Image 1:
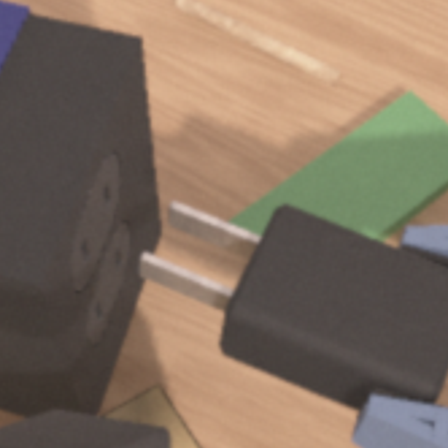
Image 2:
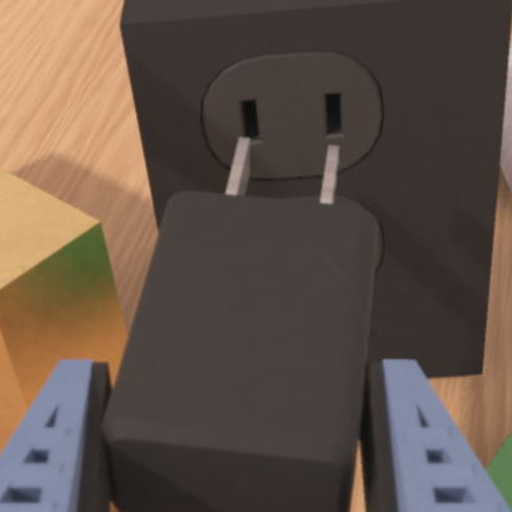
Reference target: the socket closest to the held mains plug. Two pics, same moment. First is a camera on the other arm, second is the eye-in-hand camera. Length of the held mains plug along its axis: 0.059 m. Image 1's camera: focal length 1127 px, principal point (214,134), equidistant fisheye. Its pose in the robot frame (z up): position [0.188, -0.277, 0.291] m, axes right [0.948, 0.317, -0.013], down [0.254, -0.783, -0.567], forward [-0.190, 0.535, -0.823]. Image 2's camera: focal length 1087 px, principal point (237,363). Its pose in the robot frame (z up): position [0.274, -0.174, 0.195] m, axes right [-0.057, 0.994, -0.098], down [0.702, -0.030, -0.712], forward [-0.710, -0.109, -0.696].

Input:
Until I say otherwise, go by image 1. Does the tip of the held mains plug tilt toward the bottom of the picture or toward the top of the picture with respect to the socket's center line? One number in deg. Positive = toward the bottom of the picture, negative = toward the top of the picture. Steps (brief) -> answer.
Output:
Tip at (155,237)
50 mm back along its center line: (404,340)
If it were straight, that would be at (417,300)
The difference has a component of 41.7 px toward the bottom of the picture
At about 5.51 px/mm, that's 41.7 / 5.51 = 7.6 mm
Its tail end leans asin(7.6 / 50) = 9° that way, so its tip points toward the top of the picture
So: -9
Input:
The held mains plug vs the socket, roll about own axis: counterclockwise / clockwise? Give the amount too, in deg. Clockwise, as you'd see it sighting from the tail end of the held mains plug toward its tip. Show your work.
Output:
Across its tip, its midline runs from (138,266) to (171,209)
Matched to the socket, that would run from (138,268) to (171,207)
So it's rolled about 6° clockwise
So: 6° clockwise
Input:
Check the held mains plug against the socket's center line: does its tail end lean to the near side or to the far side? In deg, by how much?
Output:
1° to the near side
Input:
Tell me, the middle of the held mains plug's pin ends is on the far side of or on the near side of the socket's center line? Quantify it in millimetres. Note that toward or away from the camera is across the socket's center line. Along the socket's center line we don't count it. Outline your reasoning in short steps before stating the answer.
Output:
Image 1: tip at (155,237), socket at (97,222)
Image 2: tip at (288,158), socket at (292,119)
Let g be the gap along the axis, d the offset away from image 1's camera, and s the offset downward in image 1
s ≈ 0.2 mm
In image 1 it looks 11.3 mm out along the axis: 0.97 g + 0.25 d = 11.3
In image 2 it looks 5.4 mm out along the axis: 0.53 g + 0.74 d + 0.41 s = 5.4
Solving: g = 12.0 mm, d = -1.4 mm
So: 1.4 mm to the near side
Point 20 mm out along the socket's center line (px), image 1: (197,247)
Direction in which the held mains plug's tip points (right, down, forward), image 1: [-0.91, -0.36, 0.19]
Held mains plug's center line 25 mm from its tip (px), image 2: (266,277)
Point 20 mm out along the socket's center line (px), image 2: (295,196)
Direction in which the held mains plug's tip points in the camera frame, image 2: [0.15, -0.74, 0.66]
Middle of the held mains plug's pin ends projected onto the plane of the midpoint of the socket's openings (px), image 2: (286,113)
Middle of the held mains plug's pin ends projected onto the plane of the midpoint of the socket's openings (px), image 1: (95,222)
